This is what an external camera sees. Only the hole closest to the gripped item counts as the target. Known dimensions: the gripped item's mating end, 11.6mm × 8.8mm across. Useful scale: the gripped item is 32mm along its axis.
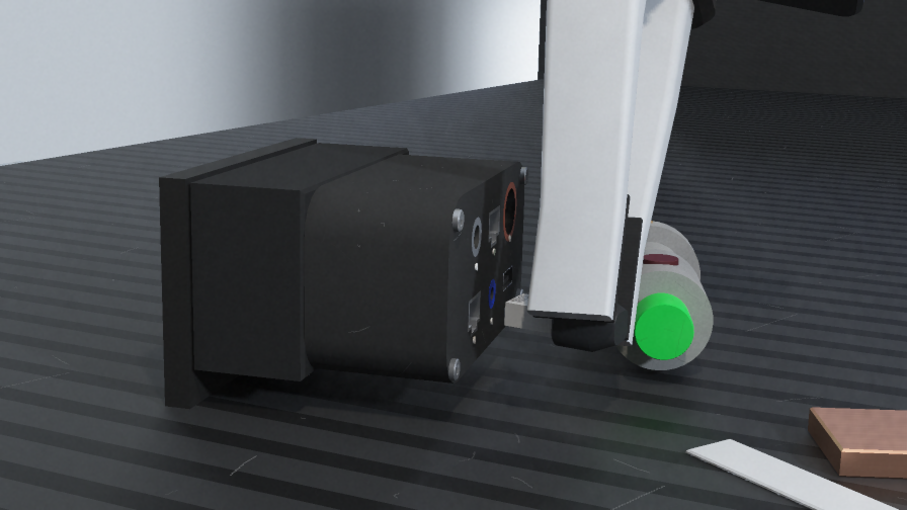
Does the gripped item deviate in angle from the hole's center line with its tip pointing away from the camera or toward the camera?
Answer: away

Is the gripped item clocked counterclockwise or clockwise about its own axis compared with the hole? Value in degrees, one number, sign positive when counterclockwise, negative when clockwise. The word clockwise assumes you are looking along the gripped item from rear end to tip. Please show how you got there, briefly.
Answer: Across its tip, its midline runs from (512, 324) to (513, 293)
Matched to the hole, that would run from (512, 324) to (514, 293)
So it's rolled about 0°
Final answer: 0

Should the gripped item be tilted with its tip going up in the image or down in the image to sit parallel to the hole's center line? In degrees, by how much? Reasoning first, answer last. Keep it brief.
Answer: Tip at (513, 309)
30 mm back along its center line: (614, 326)
If it were straight, that would be at (620, 318)
The difference has a component of 7.9 px down in the image
At about 3.69 px/mm, that's 7.9 / 3.69 = 2.1 mm
Its rear end leans asin(2.1 / 30) = 4° that way, so its tip points up in the image
Final answer: down, 4 deg

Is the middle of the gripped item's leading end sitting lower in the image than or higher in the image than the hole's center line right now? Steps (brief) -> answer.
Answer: Tip at (513, 309), hole at (474, 310)
Gap along the axis ≈ 11.1 mm
Pushed straight in, it lands at (474, 305)
Its miss has a component of 5.4 px up in the image
Scale that way ≈ 3.55 px/mm
Offset = 5.4 / 3.55 = 1.5 mm
Final answer: higher

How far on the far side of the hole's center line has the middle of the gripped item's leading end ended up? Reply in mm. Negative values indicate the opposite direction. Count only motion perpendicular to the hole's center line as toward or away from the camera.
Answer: -0.4
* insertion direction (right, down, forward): [-0.97, -0.08, 0.25]
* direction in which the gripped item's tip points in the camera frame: [-0.88, -0.13, 0.45]
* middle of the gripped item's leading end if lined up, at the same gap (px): (513, 314)
